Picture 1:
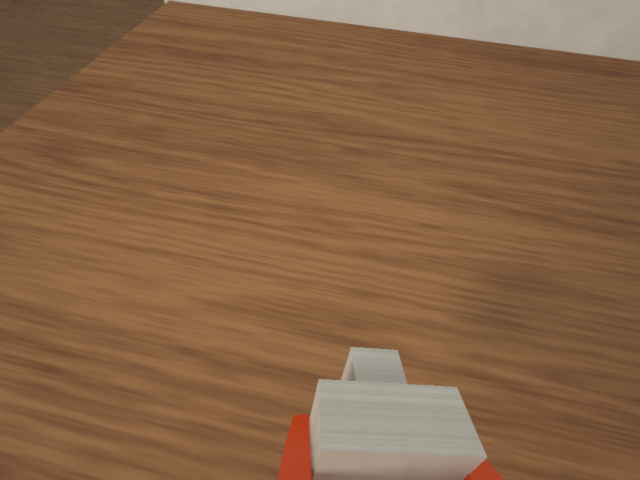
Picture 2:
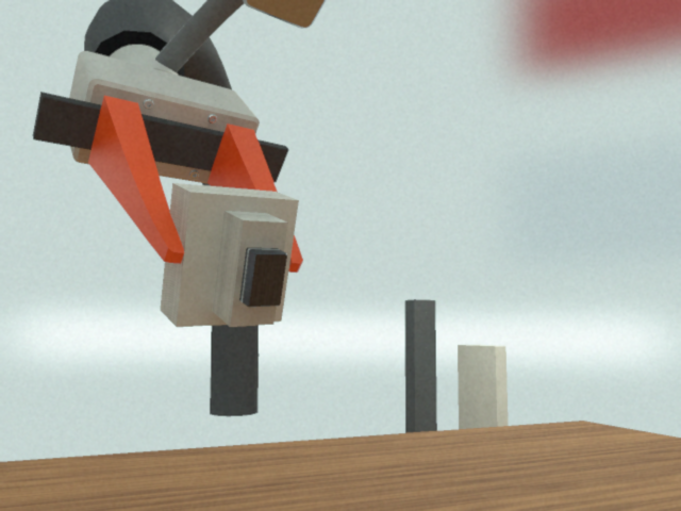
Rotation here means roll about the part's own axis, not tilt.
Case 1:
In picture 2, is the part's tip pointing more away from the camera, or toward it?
Toward

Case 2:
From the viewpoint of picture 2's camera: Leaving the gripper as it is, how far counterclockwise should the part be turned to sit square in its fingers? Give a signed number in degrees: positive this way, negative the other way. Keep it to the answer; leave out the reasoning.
-4
